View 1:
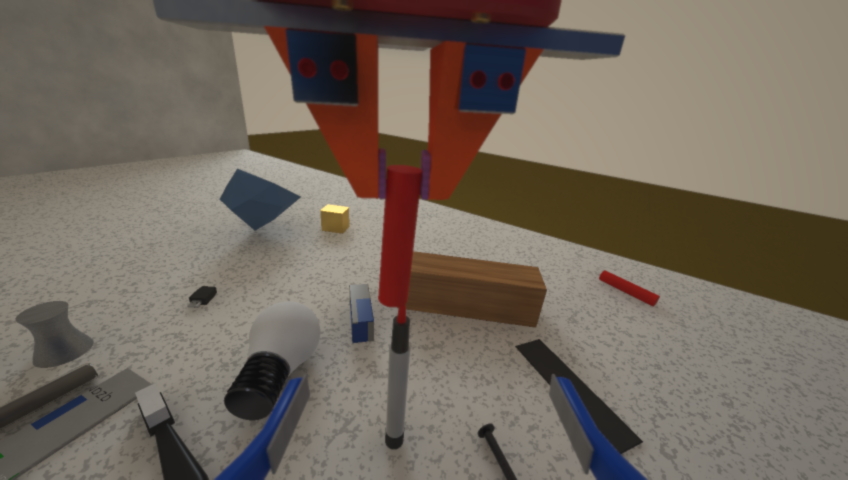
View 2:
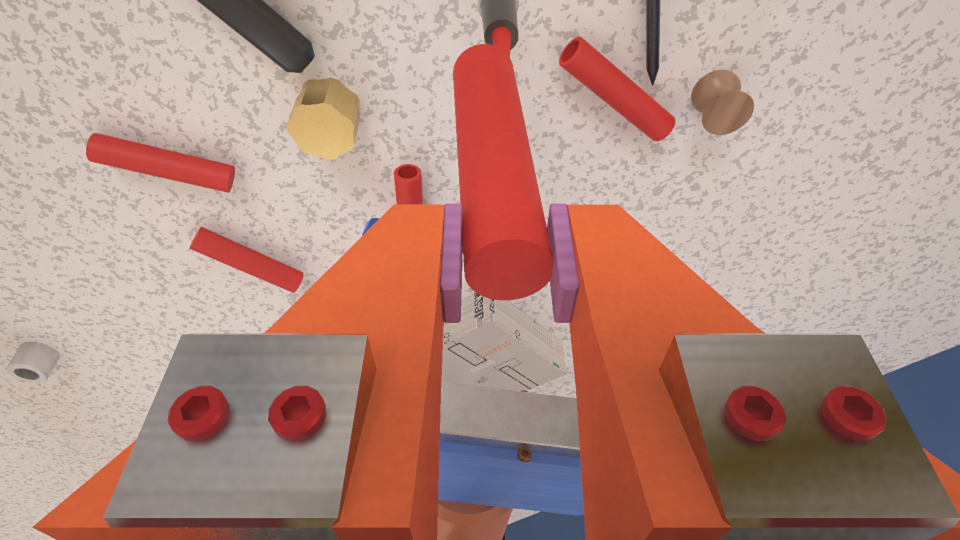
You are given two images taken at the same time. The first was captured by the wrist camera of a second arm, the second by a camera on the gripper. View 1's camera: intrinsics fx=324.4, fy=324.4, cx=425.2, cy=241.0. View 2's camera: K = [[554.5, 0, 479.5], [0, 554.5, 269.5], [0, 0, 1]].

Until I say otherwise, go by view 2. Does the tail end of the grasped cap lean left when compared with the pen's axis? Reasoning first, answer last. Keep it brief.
Leading end at [483, 72]
50 mm back along its center line: [505, 243]
If it were straight, that would be at [491, 246]
The difference has a component of 14.0 px right
At about 6.85 px/mm, that's 14.0 / 6.85 = 2.0 mm
Its tail end leans asin(2.0 / 50) = 2° that way, so its leading end points left
So: no

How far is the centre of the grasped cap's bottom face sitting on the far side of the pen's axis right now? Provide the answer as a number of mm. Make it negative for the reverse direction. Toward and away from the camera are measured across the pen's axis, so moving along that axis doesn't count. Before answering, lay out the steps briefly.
View 2: leading end at [483, 72], pen at [503, 60]
View 1: leading end at [392, 299], pen at [402, 300]
Let g be the gap along the axis, d the offset away from view 2's camera, and s the offset to the right in view 2
s ≈ -4.4 mm
In view 2 it looks 1.8 mm out along the axis: 0.47 g + 0.88 d + 0.03 s = 1.8
In view 1 it looks 0.5 mm out along the axis: 0.8 g - 0.59 d + 0.11 s = 0.5
Solving: g = 2.0 mm, d = 1.1 mm
So: 1.1

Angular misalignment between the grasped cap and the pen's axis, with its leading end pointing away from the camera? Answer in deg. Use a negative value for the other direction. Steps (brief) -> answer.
Leading end at [483, 72]
50 mm back along its center line: [505, 243]
If it were straight, that would be at [491, 246]
The difference has a component of 2.4 px towards the camera
At about 4.78 px/mm, that's 2.4 / 4.78 = 0.5 mm
Its tail end leans asin(0.5 / 50) = 1° that way, so its leading end points away from the camera
So: 1

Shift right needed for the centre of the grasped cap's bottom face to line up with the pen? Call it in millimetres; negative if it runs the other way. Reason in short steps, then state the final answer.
Leading end at [483, 72], pen at [503, 60]
Gap along the axis ≈ 2.1 mm
Pushed straight on, it lands at [482, 67]
Its miss has a component of 21.4 px left
Scale that way ≈ 4.82 px/mm
Offset = 21.4 / 4.82 = 4.4 mm
So: 4.4
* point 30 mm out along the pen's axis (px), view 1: [406, 238]
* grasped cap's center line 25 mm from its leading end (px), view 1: [397, 246]
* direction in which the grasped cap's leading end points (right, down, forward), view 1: [-0.12, 0.90, 0.42]
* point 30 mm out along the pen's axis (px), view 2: [512, 147]
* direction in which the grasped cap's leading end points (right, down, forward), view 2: [-0.06, -0.74, 0.67]
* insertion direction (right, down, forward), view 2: [-0.02, -0.75, 0.67]
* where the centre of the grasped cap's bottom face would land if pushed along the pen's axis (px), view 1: [392, 303]
